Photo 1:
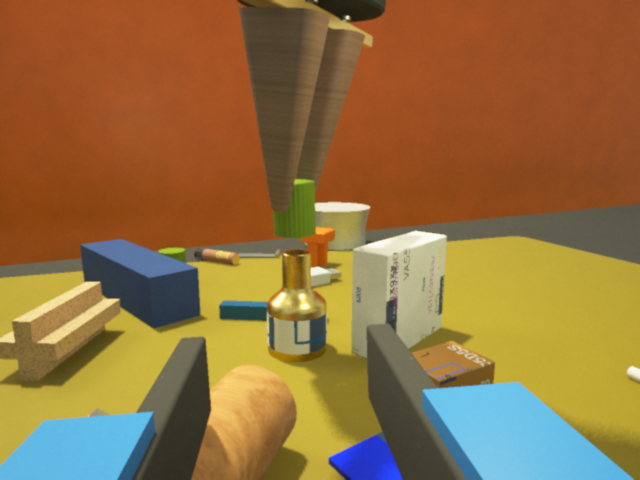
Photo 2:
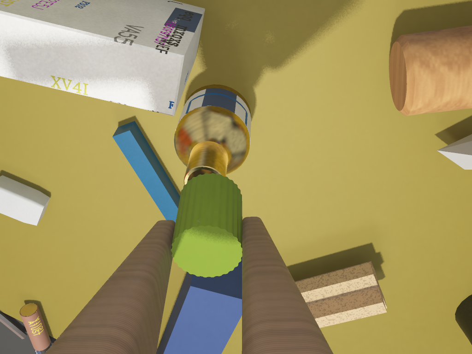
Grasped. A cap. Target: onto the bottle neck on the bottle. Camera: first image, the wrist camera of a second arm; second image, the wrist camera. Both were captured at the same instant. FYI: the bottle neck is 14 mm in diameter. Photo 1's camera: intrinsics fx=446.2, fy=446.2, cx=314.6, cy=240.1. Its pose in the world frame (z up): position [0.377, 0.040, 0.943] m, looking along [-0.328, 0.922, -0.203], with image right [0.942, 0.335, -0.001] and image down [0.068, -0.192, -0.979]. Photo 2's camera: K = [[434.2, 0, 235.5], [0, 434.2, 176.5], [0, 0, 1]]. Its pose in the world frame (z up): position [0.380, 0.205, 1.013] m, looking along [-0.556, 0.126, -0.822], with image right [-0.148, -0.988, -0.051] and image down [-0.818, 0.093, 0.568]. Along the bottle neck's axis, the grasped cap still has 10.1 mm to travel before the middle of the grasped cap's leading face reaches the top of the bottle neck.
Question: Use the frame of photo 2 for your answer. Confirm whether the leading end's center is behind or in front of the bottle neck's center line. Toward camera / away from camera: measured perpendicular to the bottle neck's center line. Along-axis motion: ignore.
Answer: In front
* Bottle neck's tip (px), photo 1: (296, 252)
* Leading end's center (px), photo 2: (211, 198)
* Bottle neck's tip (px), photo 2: (204, 183)
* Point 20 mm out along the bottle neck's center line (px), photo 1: (295, 211)

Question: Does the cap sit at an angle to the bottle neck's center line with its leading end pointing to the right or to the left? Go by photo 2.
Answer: Left
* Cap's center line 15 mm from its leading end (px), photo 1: (293, 201)
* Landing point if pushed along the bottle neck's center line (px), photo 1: (295, 254)
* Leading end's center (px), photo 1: (295, 233)
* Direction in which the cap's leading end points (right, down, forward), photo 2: [0.00, -0.57, 0.82]
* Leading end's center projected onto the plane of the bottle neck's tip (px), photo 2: (214, 180)
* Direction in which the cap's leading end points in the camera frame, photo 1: [0.02, 0.97, 0.24]
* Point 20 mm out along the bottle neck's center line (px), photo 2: (196, 222)
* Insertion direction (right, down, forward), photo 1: [0.00, 0.98, 0.20]
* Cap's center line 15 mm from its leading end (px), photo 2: (208, 230)
